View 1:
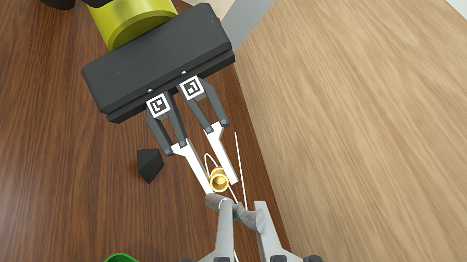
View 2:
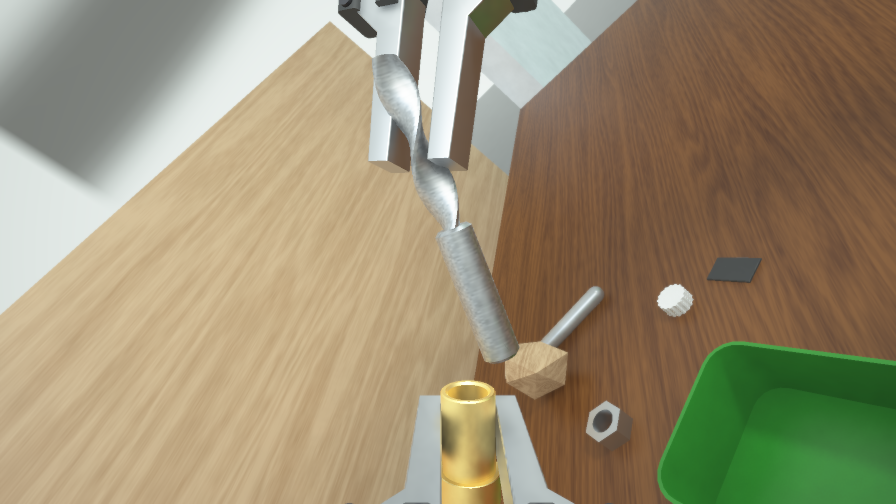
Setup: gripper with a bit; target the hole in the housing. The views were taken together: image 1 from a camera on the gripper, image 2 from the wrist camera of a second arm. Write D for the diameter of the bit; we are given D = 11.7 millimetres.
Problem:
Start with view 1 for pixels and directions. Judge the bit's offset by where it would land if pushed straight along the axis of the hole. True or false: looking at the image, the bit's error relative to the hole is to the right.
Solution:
False

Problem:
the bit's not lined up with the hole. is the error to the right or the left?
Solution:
to the left

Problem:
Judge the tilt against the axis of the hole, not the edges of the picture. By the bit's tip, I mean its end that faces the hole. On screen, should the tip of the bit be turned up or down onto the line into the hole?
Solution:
up

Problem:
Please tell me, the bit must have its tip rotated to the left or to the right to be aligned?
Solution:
To the right.

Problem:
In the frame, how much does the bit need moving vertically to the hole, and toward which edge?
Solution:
12 mm, toward the top edge
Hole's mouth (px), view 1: (219, 183)
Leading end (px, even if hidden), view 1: (210, 199)
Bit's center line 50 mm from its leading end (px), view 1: (230, 208)
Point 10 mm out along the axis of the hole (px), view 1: (218, 185)
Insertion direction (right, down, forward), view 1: [-0.01, -0.01, 1.00]
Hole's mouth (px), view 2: (467, 390)
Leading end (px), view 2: (503, 356)
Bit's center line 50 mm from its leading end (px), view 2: (443, 205)
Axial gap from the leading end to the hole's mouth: 8 mm
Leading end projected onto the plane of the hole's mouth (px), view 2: (503, 379)
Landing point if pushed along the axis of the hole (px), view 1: (211, 197)
